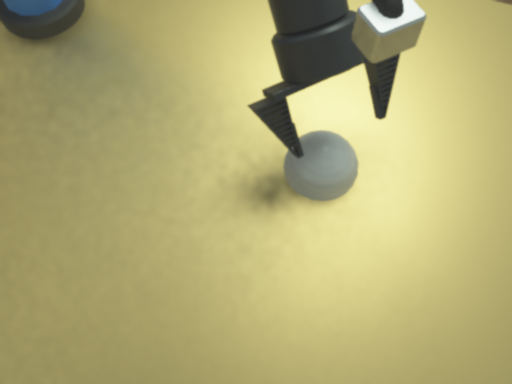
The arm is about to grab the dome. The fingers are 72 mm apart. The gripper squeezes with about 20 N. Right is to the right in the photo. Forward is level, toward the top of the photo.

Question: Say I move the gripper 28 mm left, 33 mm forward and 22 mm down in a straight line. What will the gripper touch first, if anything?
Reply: Nothing
